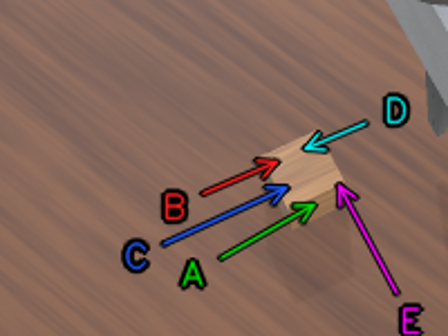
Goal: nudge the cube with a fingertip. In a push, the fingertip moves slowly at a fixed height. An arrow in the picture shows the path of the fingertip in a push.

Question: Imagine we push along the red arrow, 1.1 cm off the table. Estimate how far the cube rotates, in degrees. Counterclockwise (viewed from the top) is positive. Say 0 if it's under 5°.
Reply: -16
